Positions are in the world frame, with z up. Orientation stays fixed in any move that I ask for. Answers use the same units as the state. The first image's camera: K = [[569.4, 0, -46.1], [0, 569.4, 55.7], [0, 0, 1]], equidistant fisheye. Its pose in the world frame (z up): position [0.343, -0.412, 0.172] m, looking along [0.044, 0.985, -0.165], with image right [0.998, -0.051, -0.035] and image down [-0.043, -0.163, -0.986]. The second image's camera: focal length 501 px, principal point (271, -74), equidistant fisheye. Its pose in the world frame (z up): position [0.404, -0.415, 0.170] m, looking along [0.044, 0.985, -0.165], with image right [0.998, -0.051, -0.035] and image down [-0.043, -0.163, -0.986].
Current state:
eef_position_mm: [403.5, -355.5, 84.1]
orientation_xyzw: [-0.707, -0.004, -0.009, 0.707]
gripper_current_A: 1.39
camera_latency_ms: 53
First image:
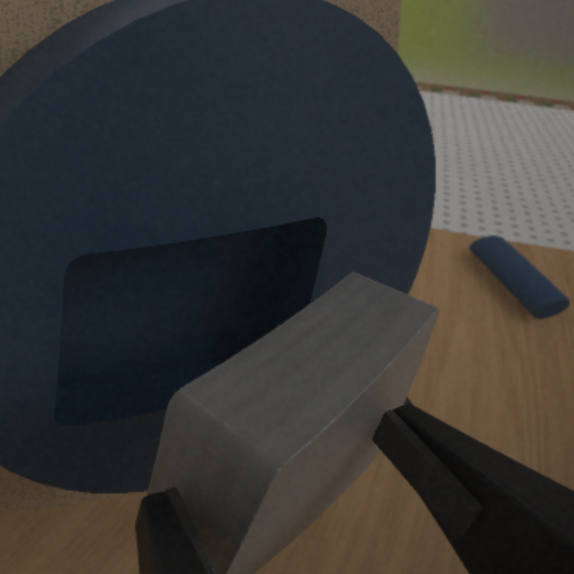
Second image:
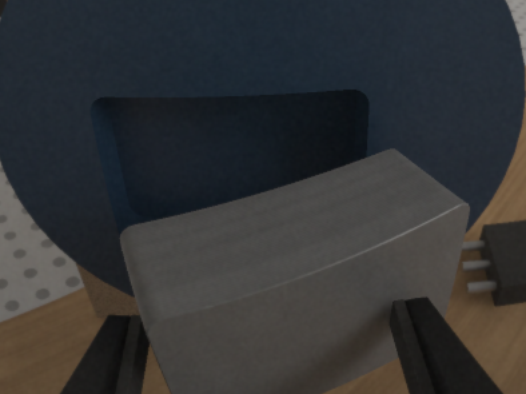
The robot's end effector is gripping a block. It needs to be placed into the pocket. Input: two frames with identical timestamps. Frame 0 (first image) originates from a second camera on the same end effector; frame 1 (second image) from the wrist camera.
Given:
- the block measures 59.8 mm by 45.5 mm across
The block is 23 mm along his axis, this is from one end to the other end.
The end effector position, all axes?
[403.5, -355.5, 84.1]

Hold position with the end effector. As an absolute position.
[403.5, -355.5, 84.1]

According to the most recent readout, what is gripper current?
1.39 A
